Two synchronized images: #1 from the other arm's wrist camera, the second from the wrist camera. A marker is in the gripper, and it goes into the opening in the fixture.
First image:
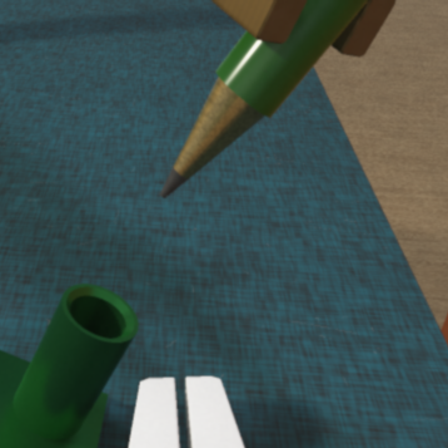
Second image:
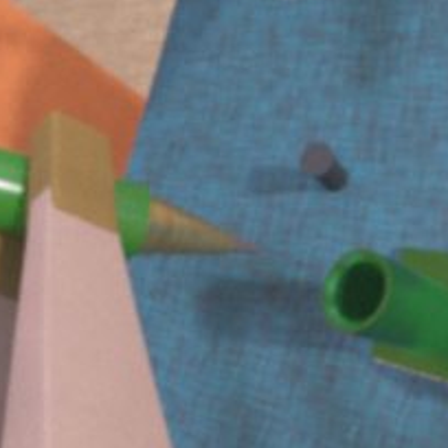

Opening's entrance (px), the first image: [100, 312]
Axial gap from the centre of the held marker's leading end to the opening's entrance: 46 mm
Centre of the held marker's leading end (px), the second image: [256, 249]
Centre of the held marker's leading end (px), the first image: [162, 196]
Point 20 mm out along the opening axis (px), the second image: [316, 274]
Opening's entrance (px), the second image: [355, 289]
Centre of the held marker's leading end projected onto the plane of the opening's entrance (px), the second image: [355, 289]
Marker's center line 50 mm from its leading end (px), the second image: [74, 207]
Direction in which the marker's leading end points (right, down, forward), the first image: [-0.59, 0.68, 0.44]
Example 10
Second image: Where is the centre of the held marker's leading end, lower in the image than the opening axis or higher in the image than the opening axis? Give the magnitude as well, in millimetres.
0 mm
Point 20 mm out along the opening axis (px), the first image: [125, 265]
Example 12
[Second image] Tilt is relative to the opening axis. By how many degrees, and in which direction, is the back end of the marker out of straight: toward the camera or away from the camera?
10°, away from the camera
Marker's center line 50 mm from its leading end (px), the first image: [283, 43]
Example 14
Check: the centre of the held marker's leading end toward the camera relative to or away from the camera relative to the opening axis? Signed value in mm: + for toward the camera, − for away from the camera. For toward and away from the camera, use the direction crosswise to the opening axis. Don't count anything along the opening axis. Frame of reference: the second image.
0
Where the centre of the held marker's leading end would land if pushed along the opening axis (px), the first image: [100, 312]
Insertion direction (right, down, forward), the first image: [-0.41, 0.70, 0.59]
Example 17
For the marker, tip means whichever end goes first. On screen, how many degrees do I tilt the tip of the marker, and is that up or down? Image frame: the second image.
8°, down
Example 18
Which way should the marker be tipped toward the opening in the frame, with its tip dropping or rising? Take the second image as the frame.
dropping
